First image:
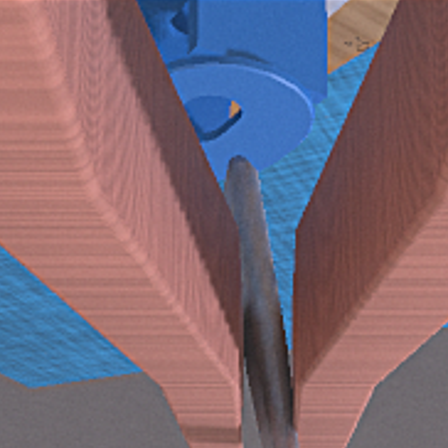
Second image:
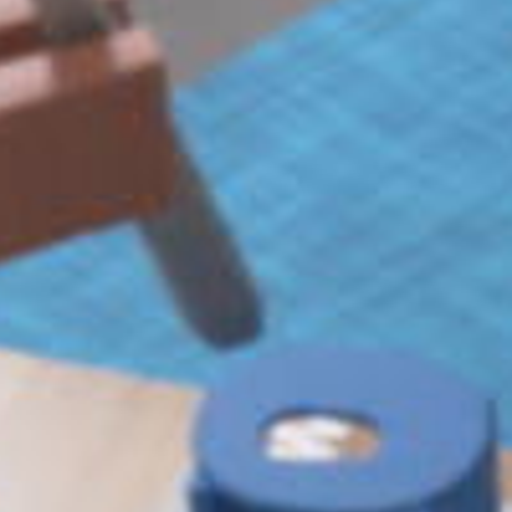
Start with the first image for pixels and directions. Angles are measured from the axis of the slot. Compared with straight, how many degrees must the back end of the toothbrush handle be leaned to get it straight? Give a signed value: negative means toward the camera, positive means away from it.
+16.2°
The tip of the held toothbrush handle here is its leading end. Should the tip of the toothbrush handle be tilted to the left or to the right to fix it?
The tip should be tilted to the right.
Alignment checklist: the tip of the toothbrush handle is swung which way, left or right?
left
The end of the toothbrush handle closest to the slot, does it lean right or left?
It leans left.
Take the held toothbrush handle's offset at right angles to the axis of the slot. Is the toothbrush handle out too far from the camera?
No
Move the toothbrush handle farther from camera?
Yes
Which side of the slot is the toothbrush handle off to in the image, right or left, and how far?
Right, 5.4 mm
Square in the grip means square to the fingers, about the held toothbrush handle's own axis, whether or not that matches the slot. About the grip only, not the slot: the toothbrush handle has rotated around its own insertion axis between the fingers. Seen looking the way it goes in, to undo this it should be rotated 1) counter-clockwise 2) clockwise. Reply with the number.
1
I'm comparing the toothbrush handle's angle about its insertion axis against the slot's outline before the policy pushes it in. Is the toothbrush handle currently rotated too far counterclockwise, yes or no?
Yes.
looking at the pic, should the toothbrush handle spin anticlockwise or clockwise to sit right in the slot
clockwise
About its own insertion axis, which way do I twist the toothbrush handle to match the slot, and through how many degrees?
Clockwise, through 22.2 degrees.
